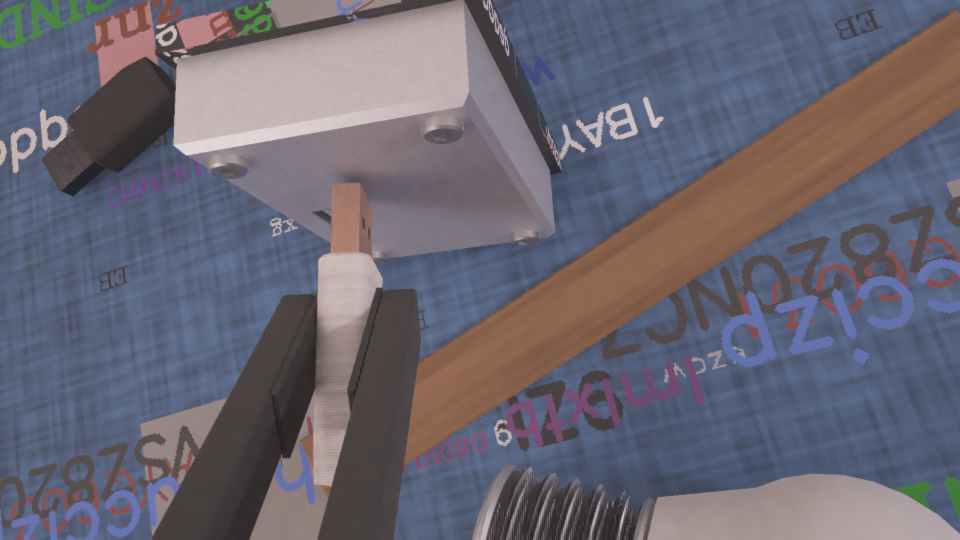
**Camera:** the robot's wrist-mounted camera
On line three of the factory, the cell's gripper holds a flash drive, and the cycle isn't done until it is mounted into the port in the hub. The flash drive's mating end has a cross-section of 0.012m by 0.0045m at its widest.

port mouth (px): (339, 219)
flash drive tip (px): (353, 196)
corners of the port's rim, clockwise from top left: (311, 211), (337, 207), (365, 227), (341, 231)
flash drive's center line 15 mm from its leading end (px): (351, 284)
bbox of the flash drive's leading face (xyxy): [331, 181, 372, 209]
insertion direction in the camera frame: [-0.06, -0.97, 0.25]
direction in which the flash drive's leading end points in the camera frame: [-0.03, -0.96, 0.28]
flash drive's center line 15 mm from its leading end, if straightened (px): (354, 285)
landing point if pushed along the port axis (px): (353, 186)
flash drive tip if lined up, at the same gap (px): (339, 228)
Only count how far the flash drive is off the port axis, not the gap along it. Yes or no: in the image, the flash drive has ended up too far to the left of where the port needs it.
No
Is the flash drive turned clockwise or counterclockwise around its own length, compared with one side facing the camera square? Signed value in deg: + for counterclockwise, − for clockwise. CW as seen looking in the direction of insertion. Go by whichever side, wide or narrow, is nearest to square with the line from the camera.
+11
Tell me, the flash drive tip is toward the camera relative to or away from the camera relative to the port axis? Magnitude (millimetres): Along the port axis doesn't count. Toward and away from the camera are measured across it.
toward, 17.0 mm
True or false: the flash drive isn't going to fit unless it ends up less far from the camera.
False
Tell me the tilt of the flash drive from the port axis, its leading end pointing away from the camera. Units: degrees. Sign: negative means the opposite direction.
+1
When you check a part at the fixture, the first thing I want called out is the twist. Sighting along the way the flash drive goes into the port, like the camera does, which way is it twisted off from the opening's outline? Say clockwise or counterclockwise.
clockwise
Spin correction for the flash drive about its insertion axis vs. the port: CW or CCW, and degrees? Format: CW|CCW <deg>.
CCW 13
